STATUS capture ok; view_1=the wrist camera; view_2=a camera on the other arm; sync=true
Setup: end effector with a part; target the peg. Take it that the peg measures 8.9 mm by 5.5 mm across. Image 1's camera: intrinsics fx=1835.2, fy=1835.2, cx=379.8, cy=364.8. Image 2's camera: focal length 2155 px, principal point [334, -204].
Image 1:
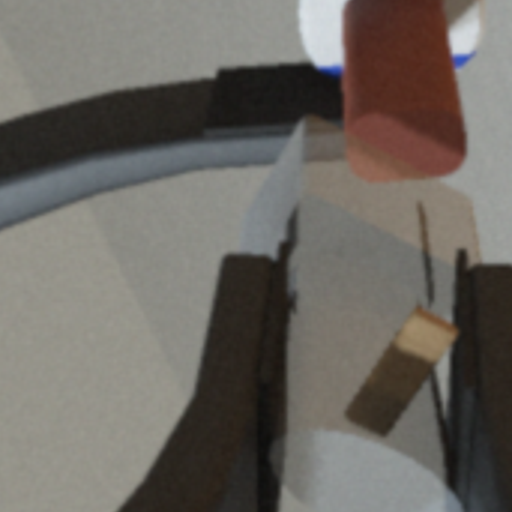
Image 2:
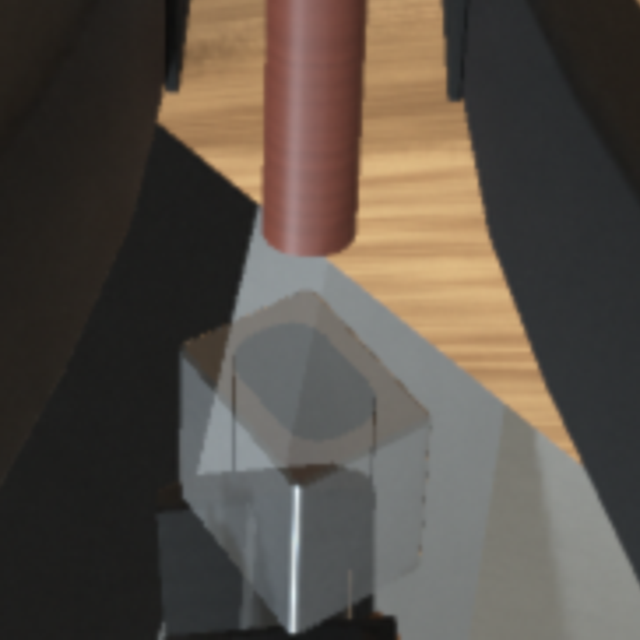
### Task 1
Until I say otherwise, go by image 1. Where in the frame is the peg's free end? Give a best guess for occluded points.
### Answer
[406, 146]
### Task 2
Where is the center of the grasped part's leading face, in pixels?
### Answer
[356, 211]
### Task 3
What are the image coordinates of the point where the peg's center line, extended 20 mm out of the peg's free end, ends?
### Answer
[419, 273]
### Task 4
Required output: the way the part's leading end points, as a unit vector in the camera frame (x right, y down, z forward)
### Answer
[-0.03, -0.51, 0.86]
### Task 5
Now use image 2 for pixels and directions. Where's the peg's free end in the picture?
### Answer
[310, 203]
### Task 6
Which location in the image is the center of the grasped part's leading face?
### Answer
[304, 379]
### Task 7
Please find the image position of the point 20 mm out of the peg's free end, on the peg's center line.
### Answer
[302, 446]
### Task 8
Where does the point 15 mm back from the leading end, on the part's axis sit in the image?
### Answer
[298, 553]
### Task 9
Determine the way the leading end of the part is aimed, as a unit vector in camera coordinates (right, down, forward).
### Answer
[0.03, -0.86, -0.51]
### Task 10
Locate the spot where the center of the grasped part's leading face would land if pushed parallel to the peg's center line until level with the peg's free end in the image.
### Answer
[308, 249]
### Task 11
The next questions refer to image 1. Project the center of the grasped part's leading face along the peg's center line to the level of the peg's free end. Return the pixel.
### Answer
[353, 150]
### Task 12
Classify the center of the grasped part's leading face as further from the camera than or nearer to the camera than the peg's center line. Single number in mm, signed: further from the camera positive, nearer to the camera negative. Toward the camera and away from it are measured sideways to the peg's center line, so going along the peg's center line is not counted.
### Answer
0.1
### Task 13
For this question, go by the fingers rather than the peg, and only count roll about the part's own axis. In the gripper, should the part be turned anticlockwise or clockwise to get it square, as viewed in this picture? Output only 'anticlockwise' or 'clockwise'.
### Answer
anticlockwise
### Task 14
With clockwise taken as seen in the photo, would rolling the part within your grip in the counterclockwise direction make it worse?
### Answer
No
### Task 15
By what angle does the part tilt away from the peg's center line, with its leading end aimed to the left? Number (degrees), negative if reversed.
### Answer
0
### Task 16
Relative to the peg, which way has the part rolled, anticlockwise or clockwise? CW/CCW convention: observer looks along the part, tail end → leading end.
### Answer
Clockwise
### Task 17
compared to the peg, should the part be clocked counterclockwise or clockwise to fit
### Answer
counterclockwise
